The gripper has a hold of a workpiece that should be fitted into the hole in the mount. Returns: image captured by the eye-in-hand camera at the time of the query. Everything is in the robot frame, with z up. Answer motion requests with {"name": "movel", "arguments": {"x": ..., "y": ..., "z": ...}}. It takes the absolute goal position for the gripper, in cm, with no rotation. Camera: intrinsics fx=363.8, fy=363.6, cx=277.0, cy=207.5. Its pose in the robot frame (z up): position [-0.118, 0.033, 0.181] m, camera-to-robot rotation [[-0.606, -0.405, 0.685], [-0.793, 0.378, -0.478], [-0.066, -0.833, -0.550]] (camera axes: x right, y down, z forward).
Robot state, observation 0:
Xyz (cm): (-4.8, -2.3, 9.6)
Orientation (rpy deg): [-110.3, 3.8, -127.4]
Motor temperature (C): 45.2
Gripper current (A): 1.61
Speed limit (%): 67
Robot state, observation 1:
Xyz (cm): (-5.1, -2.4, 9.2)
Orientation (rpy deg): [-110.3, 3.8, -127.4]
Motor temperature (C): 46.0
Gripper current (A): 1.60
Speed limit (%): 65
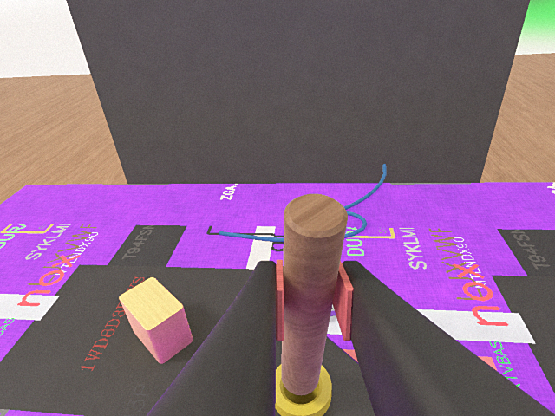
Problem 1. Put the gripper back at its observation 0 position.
{"name": "movel", "arguments": {"x": -4.8, "y": -2.3, "z": 9.6}}
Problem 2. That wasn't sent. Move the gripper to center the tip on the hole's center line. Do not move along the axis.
{"name": "movel", "arguments": {"x": -5.0, "y": -2.5, "z": 9.2}}
